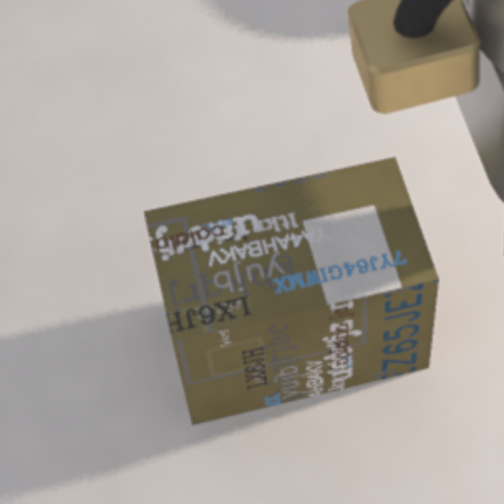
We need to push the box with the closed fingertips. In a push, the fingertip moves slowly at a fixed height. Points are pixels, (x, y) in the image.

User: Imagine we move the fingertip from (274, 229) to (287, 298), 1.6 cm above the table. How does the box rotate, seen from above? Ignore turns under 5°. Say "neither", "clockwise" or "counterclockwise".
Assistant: neither
